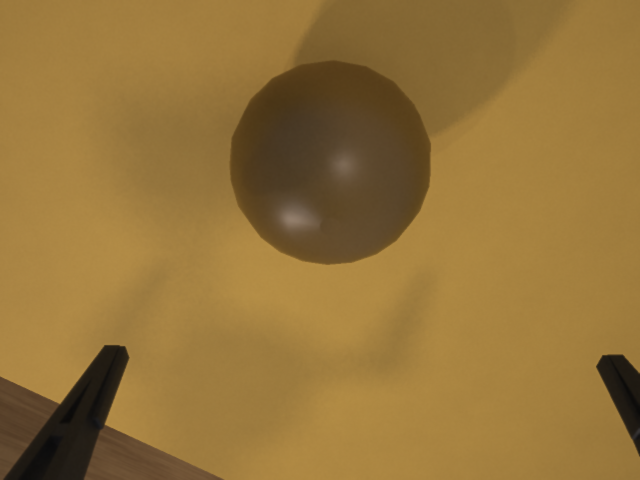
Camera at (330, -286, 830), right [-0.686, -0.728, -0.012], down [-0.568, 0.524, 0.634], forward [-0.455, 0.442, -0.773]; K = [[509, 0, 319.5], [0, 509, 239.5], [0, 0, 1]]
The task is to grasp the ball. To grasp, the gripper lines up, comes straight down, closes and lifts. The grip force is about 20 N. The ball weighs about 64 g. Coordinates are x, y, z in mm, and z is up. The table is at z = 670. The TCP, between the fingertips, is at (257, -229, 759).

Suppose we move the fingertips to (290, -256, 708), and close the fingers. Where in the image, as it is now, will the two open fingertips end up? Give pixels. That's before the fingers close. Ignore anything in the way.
(137, 75) and (561, 83)

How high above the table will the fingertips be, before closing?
38 mm

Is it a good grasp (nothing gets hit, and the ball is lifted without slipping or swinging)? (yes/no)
no

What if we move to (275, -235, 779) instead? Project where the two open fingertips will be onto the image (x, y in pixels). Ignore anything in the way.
(24, 381) and (636, 392)

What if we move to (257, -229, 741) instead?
(149, 294) and (569, 302)

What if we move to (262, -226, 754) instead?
(109, 330) and (567, 338)
